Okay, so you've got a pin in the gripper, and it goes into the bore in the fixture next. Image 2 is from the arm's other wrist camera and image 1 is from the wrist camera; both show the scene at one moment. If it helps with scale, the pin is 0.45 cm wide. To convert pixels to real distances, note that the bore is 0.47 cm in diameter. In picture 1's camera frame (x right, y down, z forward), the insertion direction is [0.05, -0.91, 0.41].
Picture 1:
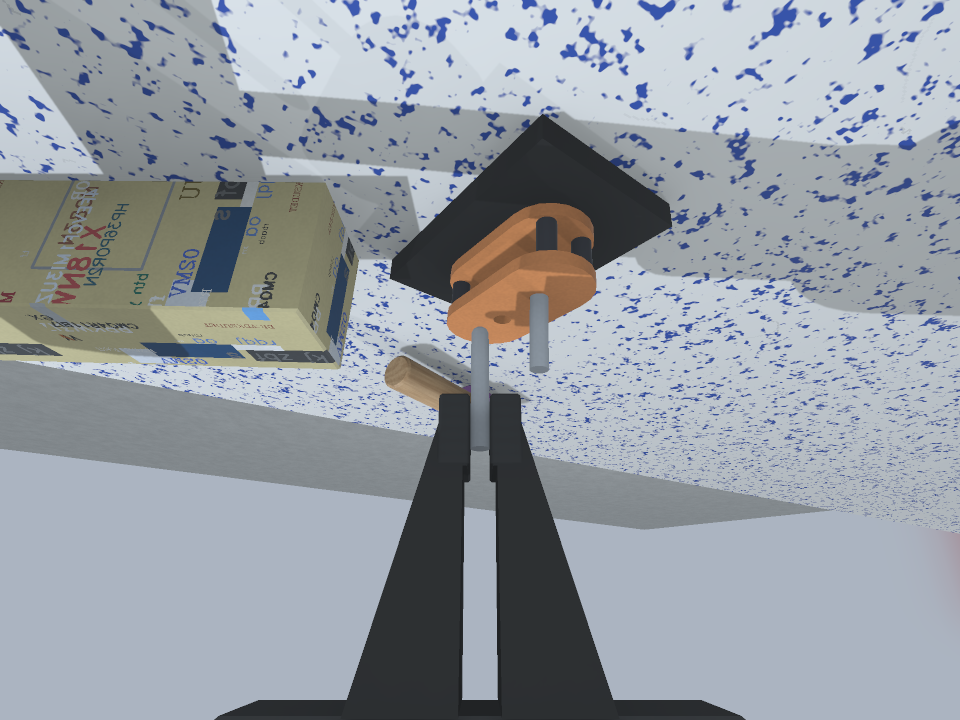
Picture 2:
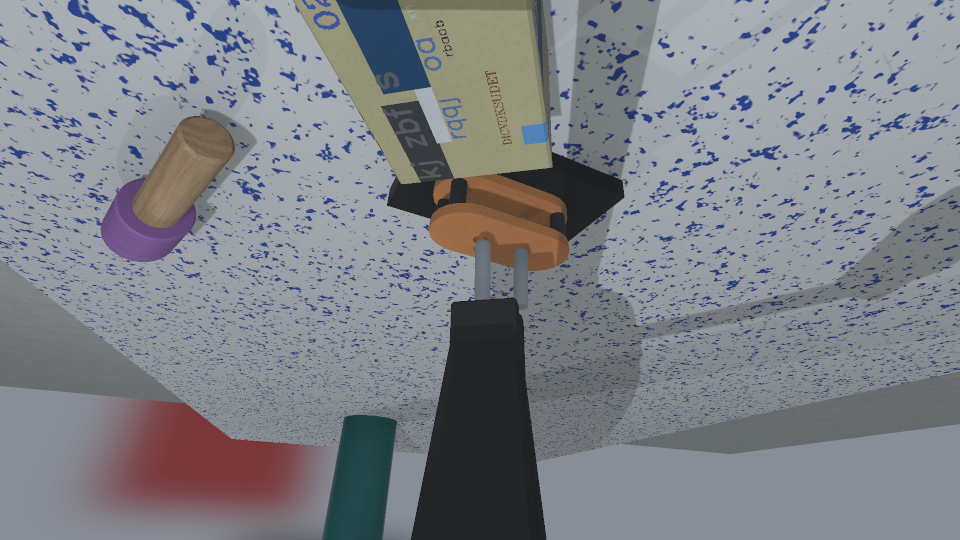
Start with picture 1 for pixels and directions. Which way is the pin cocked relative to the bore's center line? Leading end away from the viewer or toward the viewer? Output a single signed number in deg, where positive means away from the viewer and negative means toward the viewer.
1.8

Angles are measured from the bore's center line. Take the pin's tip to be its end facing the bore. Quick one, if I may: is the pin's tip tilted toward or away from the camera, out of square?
Away

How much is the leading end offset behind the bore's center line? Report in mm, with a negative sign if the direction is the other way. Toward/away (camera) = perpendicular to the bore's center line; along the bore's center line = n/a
-2.1

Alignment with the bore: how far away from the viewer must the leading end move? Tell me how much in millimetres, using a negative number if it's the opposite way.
2.1

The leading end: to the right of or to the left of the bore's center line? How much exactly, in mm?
Left, 5.8 mm

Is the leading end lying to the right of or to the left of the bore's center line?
Left
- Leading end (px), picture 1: (480, 327)
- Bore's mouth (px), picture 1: (502, 319)
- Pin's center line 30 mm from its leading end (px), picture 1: (480, 438)
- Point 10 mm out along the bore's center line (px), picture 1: (501, 353)
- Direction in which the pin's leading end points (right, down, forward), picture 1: [0.00, -0.90, 0.44]
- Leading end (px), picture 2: (482, 240)
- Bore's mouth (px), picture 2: (480, 240)
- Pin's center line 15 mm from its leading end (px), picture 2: (482, 286)
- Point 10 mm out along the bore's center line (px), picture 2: (478, 268)
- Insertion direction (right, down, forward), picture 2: [0.04, -0.88, 0.47]
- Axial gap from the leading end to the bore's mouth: 3.7 mm
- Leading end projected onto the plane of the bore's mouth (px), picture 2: (483, 229)
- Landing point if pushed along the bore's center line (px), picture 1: (480, 315)

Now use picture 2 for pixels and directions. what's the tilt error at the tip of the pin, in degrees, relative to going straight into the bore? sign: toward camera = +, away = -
+2.2°

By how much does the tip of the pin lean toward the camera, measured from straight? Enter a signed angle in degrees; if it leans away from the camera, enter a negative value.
2.2°

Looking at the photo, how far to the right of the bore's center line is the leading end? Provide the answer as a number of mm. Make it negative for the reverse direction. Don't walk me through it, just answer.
0.8
